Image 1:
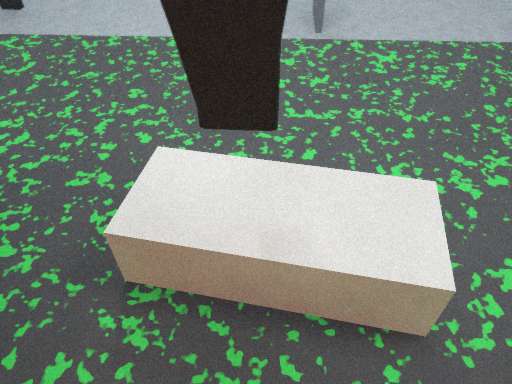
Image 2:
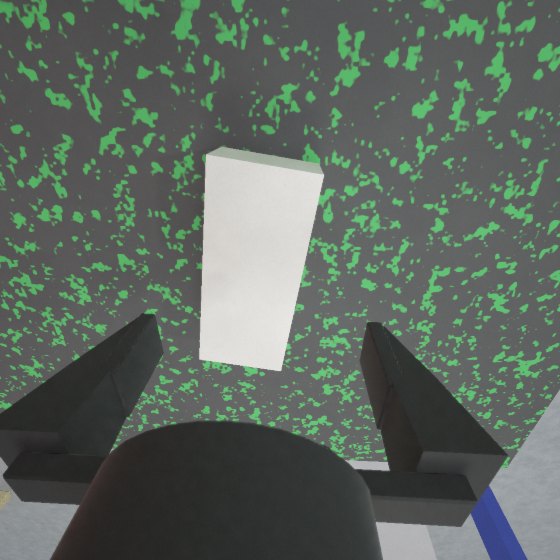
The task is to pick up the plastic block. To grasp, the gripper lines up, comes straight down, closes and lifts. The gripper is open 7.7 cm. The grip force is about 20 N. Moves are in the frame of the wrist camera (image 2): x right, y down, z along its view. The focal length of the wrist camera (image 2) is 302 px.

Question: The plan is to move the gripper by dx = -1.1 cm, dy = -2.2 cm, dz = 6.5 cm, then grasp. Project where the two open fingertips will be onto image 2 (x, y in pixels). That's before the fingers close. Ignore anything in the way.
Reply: (184, 277) and (313, 281)

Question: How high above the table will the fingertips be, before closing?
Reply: 2.7 cm

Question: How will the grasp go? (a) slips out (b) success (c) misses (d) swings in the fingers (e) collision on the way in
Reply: b

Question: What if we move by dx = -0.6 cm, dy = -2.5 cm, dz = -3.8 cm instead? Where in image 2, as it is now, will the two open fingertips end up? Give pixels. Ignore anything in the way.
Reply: (81, 264) and (381, 274)

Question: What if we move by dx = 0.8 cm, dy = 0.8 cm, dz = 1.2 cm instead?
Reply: (190, 347) and (374, 355)

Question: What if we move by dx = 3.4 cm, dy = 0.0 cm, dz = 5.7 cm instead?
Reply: (259, 316) and (395, 321)

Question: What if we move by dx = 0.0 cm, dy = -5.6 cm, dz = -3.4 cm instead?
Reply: (109, 149) and (398, 155)
